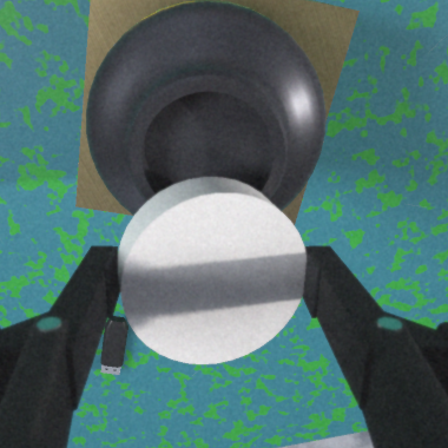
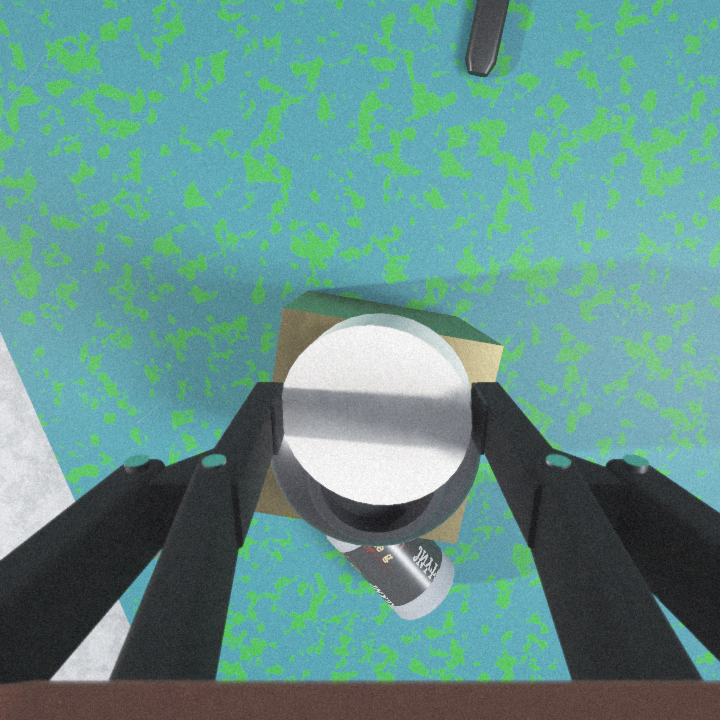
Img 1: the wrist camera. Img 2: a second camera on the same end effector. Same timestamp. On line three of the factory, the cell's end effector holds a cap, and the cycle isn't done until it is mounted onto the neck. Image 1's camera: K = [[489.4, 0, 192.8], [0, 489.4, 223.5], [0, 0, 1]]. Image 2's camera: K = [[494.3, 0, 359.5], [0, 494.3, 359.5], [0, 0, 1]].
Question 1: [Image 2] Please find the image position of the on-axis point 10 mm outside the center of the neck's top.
[379, 494]
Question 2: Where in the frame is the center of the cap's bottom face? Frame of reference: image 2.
[381, 399]
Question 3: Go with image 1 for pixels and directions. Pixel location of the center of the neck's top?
[207, 158]
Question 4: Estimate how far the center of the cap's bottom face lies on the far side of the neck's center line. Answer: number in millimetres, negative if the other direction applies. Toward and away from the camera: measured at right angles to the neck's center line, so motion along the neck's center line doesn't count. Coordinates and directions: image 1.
30.2
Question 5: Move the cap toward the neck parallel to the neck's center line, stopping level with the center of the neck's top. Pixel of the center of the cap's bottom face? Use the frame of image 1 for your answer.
[204, 247]
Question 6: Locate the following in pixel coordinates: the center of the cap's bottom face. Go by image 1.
[204, 260]
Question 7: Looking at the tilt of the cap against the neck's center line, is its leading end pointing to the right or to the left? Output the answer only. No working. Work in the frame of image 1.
left
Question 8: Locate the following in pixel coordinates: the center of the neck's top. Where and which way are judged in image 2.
[377, 479]
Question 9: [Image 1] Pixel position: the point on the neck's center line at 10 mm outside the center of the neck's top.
[208, 170]
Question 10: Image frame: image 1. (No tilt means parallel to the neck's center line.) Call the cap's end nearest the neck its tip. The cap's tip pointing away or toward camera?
away
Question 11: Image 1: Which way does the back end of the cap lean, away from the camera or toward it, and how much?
Toward the camera, 5 degrees.
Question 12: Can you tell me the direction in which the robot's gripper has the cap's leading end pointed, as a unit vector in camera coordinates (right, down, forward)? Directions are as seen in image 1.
[-0.20, -0.36, 0.91]
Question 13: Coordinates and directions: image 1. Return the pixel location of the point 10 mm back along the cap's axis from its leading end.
[212, 275]
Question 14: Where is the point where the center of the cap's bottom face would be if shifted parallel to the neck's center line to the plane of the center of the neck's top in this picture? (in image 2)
[380, 392]
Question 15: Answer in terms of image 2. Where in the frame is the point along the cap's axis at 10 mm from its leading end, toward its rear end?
[376, 412]
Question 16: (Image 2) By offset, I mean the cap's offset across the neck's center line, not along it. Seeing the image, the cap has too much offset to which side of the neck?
The right
